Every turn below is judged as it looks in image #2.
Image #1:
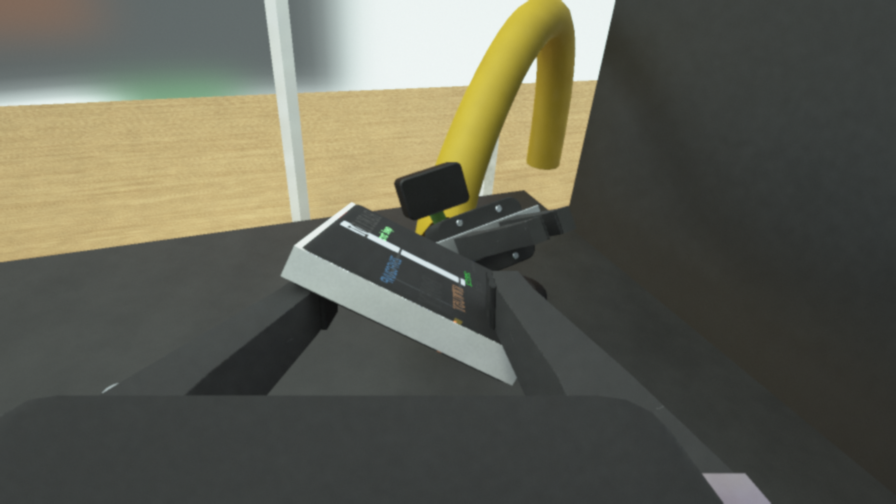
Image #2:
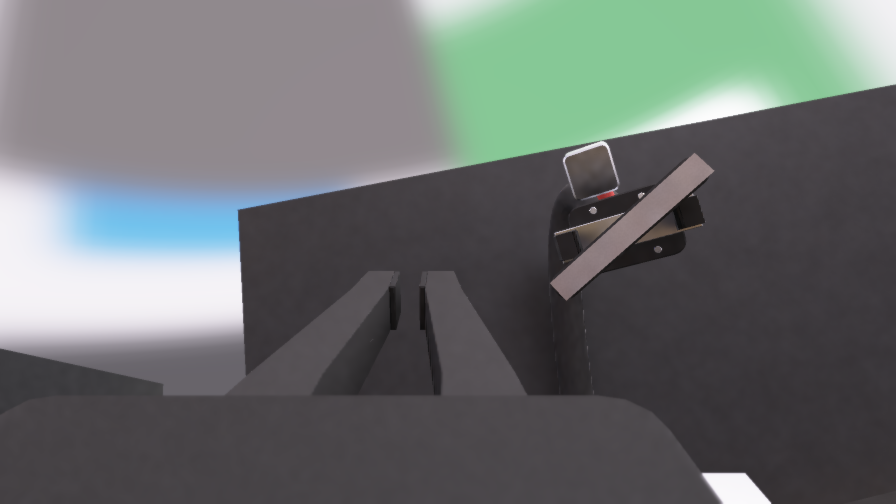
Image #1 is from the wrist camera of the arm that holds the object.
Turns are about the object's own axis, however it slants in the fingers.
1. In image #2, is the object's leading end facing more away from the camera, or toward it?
Toward

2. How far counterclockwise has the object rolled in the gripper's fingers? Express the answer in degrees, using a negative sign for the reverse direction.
+27

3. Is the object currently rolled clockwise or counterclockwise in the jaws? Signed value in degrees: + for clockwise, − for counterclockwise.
-27
